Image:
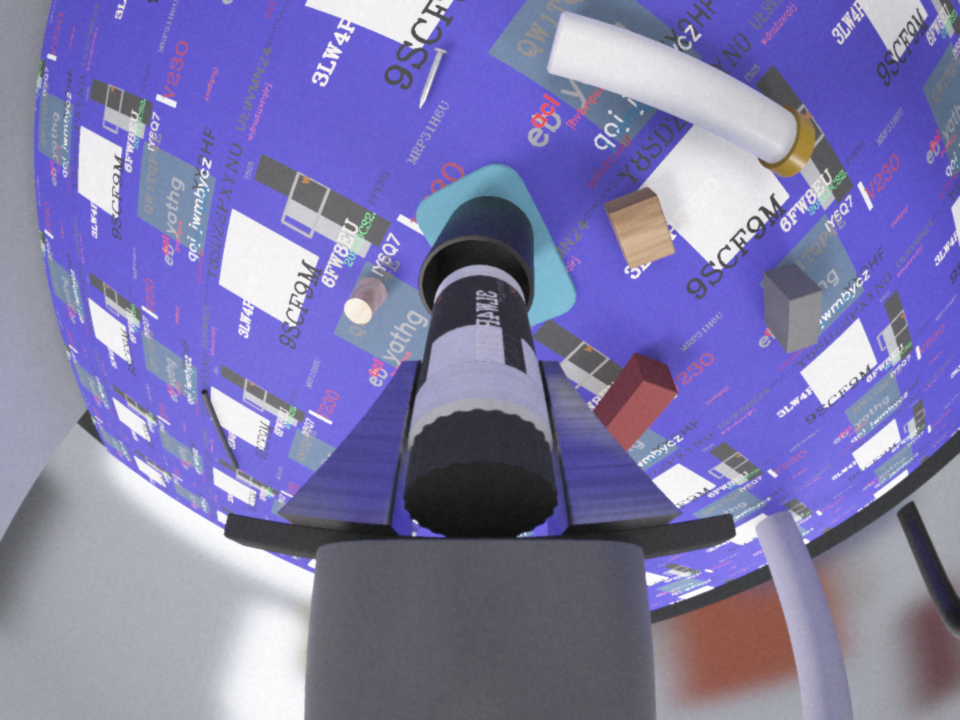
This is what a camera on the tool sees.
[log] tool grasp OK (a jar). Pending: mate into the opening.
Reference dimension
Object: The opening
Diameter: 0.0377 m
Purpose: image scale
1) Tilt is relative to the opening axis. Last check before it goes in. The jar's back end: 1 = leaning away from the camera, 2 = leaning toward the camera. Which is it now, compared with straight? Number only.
2
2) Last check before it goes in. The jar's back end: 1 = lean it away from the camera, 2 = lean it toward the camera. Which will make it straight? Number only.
1
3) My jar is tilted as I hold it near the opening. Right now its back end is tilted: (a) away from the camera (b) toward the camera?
b
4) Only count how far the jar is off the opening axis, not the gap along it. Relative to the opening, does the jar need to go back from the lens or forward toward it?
Forward toward the lens, 2.2 mm.
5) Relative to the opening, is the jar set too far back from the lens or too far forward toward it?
Too far back from the lens, 2.2 mm.
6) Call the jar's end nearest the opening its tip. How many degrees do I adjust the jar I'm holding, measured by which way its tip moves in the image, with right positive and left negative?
6°
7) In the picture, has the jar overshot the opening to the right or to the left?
It has overshot to the right.
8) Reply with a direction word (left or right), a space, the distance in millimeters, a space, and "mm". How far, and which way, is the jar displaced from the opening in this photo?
right 2.5 mm
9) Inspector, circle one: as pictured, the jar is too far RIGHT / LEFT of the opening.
Right
